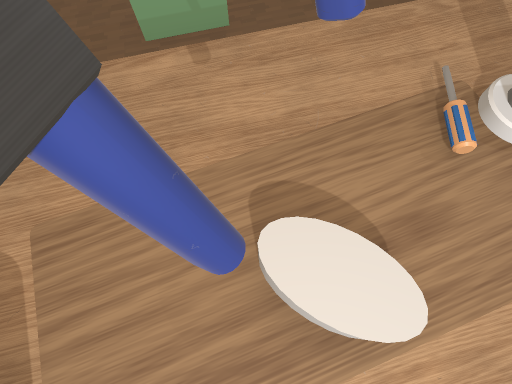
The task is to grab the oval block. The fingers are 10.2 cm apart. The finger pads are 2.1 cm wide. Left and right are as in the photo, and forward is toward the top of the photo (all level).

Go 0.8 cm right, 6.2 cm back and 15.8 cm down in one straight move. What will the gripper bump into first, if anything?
The oval block
